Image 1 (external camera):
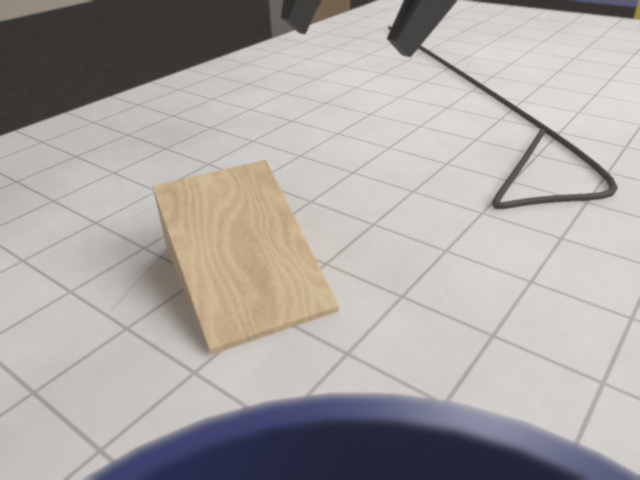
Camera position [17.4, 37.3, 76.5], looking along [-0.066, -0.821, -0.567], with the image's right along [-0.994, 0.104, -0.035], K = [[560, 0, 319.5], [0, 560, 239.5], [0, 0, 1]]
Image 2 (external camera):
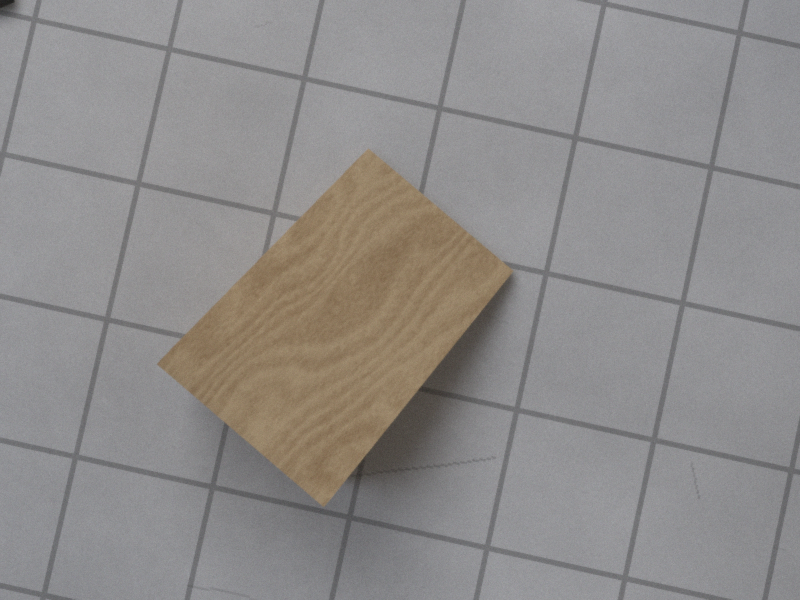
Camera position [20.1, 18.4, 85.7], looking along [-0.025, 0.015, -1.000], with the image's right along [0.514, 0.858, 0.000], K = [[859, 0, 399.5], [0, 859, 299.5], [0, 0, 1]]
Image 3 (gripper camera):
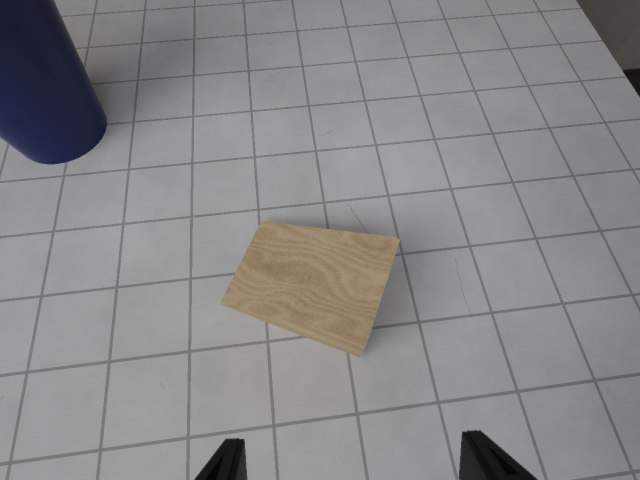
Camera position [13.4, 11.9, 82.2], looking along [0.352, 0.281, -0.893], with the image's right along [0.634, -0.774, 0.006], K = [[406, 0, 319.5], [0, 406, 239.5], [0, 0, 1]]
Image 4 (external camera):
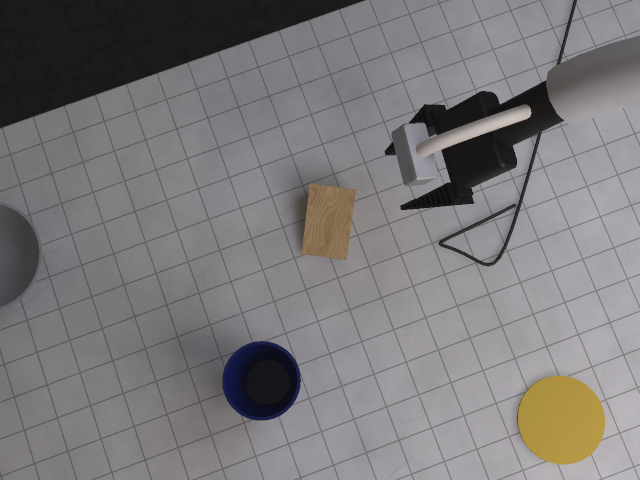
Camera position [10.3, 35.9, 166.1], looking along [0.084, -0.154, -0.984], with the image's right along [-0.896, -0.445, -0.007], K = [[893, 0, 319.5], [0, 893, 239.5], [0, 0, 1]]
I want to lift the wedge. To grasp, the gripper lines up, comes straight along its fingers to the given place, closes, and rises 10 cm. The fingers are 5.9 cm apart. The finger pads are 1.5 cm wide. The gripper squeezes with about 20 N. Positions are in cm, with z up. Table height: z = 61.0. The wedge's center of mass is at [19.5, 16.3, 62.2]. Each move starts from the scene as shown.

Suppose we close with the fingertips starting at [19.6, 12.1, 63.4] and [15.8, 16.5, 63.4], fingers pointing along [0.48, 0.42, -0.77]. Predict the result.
It slips out of the fingers as they lift.

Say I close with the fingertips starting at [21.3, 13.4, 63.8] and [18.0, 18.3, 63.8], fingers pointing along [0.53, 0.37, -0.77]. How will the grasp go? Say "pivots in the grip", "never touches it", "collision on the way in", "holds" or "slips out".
slips out
